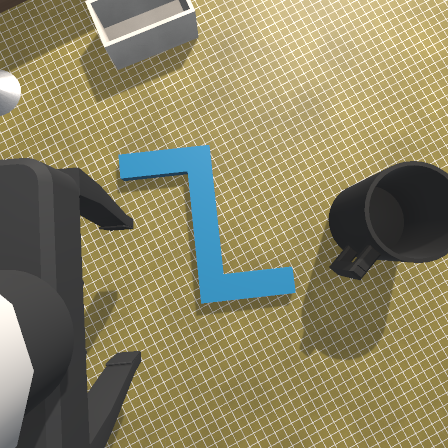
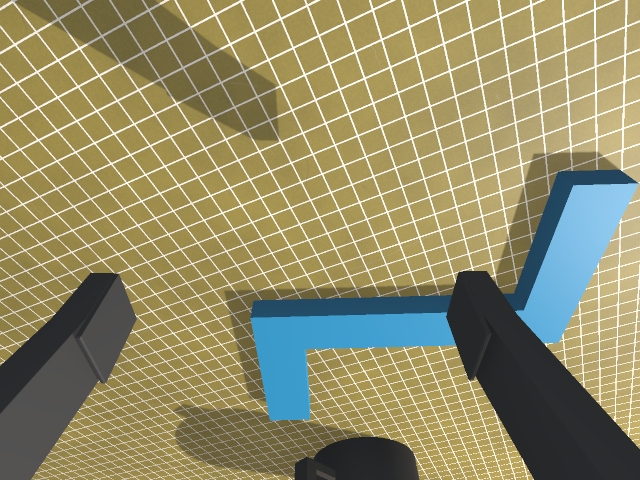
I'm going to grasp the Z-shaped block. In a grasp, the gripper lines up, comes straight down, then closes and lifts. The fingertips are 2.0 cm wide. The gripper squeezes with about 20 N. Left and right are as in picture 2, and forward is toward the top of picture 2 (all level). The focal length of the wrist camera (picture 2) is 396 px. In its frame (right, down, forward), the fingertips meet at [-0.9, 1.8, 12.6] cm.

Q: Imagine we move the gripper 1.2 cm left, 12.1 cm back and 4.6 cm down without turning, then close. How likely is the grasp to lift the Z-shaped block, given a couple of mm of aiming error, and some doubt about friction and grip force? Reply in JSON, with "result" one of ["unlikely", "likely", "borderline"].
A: {"result": "borderline"}

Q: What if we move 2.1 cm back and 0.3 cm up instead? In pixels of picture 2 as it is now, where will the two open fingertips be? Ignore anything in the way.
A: [143, 347] and [443, 345]
